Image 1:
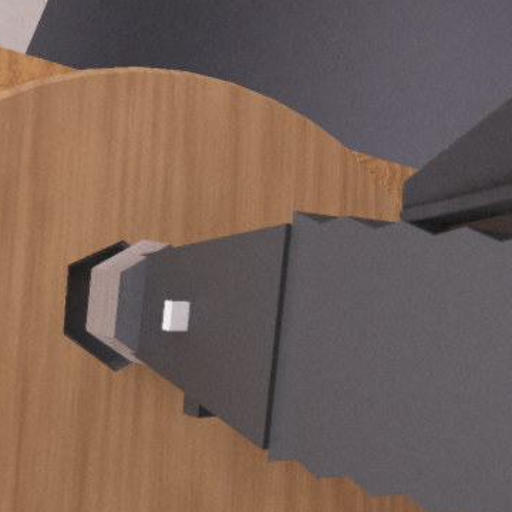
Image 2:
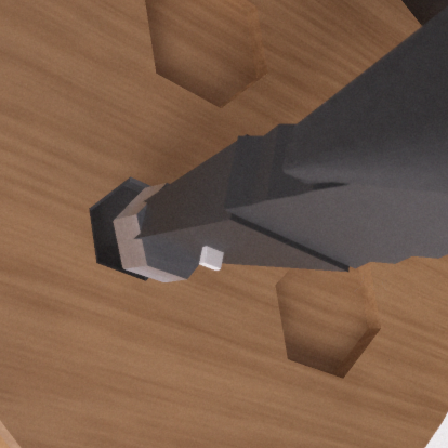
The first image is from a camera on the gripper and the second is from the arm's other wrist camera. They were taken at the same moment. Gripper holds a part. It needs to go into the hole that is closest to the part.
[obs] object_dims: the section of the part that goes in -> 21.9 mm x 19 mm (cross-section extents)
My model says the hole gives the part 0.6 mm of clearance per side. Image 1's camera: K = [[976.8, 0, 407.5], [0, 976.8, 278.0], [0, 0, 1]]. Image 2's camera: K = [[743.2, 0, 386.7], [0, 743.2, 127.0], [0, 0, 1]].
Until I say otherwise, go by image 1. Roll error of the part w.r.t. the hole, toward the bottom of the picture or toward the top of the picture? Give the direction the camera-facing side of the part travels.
down

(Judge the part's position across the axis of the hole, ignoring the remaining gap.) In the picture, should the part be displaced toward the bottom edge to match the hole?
Yes

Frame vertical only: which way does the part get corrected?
Toward the bottom

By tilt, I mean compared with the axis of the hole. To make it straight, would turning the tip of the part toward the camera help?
No

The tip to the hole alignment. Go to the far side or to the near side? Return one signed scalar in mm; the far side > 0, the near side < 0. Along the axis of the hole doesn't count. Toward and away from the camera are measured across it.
2.9

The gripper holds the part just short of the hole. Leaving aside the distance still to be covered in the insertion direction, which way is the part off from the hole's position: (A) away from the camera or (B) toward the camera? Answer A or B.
B

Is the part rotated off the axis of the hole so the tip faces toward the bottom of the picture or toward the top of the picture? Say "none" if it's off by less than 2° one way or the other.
up

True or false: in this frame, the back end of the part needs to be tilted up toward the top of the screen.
True
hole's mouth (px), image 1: (119, 305)
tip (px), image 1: (132, 299)
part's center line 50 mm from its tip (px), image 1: (334, 340)
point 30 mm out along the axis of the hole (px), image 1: (213, 292)
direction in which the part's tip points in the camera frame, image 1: [-0.77, -0.11, 0.62]
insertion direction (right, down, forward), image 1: [-0.73, 0.09, 0.68]
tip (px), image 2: (151, 235)
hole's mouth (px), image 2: (138, 228)
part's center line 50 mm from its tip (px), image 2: (316, 203)
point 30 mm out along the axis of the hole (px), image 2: (199, 212)
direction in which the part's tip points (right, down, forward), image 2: [-0.81, 0.20, 0.56]
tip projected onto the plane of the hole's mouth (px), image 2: (133, 240)
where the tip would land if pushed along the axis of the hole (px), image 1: (105, 303)
